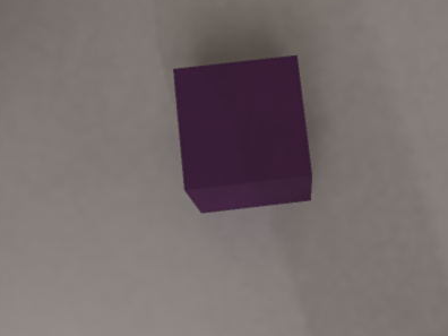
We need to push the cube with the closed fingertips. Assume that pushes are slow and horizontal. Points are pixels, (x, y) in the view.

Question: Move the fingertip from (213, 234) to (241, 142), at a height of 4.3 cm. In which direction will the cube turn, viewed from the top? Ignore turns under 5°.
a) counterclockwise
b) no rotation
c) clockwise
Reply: b
